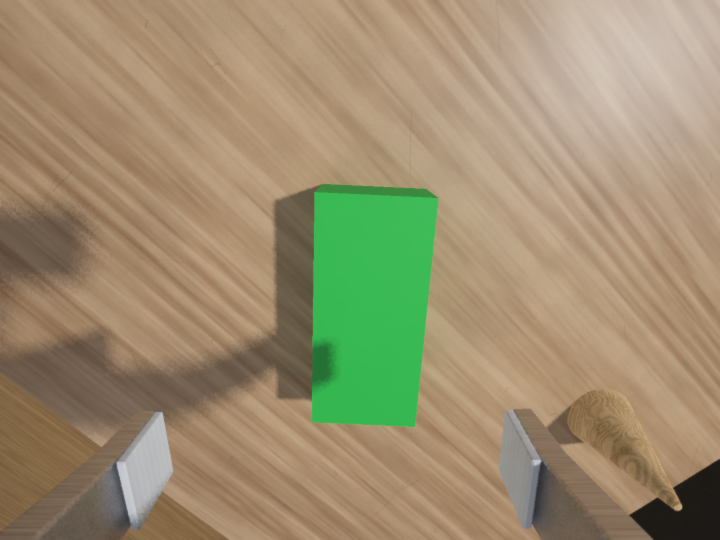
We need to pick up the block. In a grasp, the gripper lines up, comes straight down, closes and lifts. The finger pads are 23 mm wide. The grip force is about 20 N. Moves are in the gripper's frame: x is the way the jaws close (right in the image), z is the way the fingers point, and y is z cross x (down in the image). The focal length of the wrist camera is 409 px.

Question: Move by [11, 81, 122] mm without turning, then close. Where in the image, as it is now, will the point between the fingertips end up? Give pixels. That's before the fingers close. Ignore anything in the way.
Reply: [367, 413]

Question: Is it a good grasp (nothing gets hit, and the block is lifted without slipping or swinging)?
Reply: No.
